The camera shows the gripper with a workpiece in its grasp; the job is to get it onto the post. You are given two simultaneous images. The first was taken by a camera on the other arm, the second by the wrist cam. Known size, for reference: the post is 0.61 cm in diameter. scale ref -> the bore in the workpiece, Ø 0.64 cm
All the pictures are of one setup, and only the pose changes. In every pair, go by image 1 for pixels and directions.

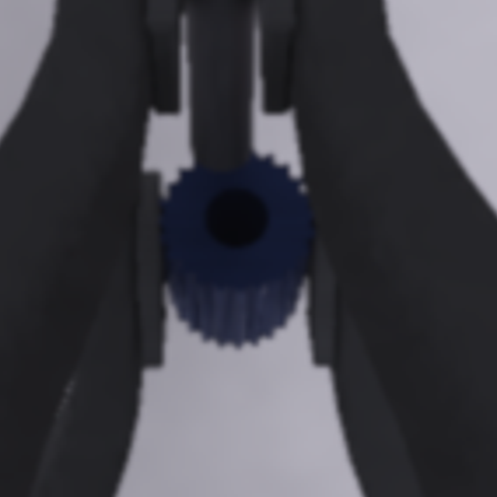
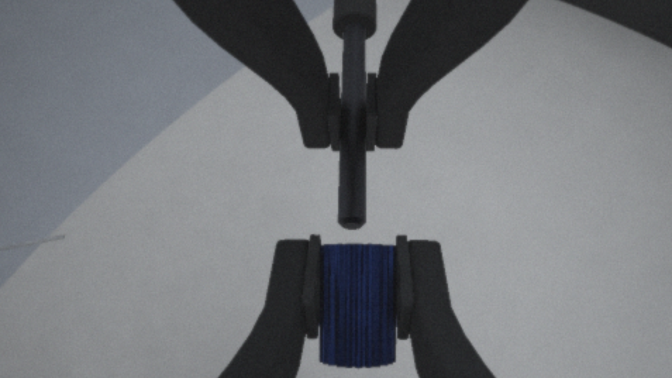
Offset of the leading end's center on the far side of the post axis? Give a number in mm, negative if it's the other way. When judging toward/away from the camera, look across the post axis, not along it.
-4

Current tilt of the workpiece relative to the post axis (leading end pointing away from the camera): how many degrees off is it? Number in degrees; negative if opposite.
-15
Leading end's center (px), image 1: (236,217)
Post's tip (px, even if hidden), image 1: (221,152)
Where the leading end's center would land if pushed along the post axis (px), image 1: (236,183)

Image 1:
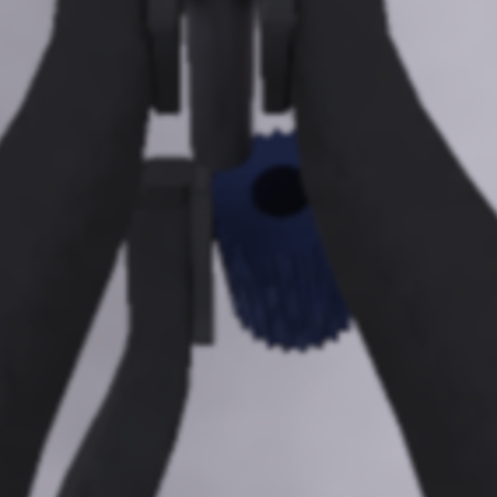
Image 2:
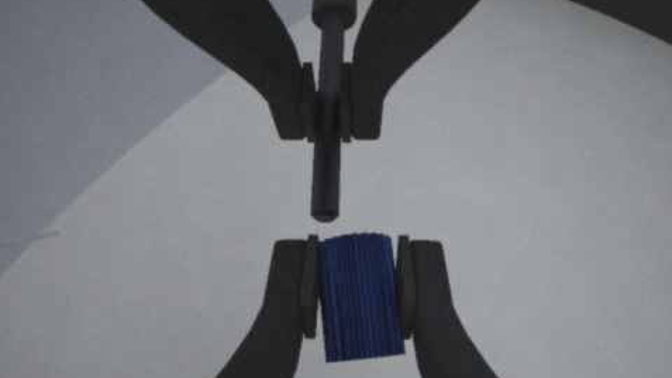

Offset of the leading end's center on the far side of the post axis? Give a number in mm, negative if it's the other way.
0

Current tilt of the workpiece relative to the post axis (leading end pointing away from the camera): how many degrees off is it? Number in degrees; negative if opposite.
-5
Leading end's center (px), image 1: (282,190)
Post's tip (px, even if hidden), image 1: (221,152)
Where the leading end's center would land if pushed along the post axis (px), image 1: (284,157)

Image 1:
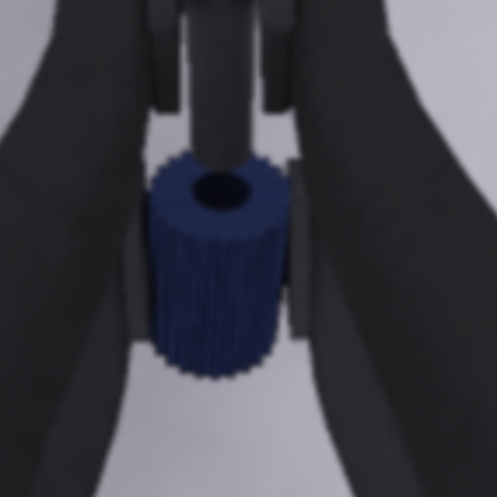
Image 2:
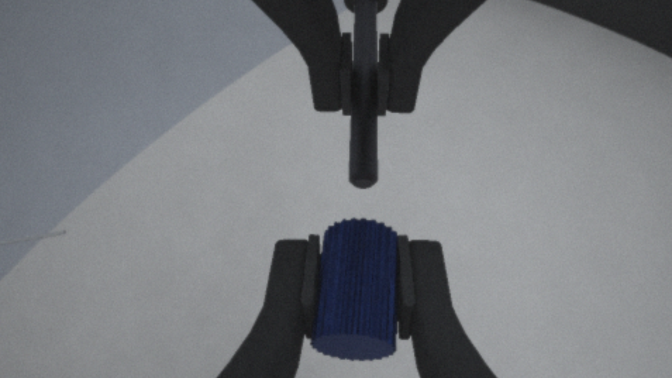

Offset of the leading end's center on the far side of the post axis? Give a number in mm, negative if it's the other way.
3

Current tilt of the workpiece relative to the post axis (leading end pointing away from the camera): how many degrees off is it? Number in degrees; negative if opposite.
10
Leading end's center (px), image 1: (221,190)
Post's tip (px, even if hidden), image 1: (221,152)
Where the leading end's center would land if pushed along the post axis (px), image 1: (220,125)

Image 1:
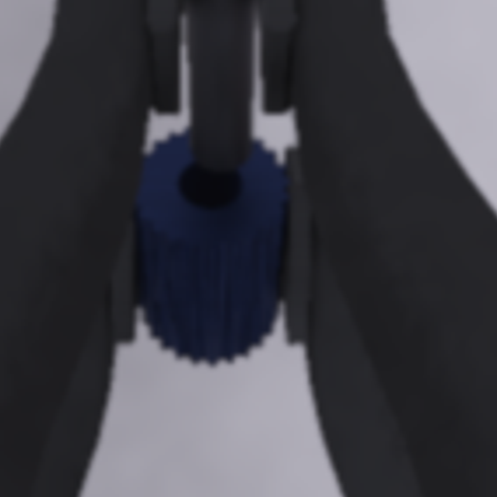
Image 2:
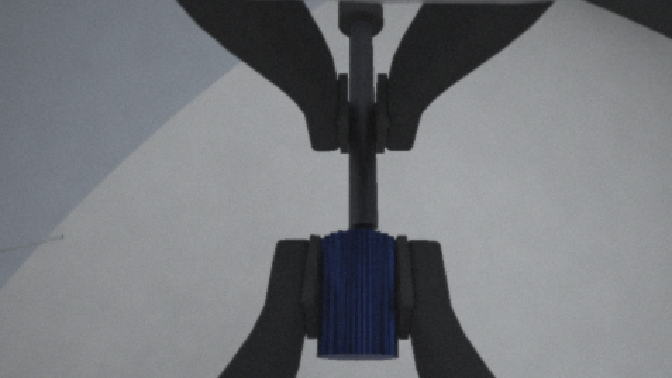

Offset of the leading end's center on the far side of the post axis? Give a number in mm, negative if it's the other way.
-2

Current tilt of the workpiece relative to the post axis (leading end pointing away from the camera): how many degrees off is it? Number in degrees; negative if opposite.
1
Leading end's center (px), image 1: (210,183)
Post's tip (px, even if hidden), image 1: (221,152)
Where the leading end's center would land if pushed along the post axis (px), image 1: (209,166)
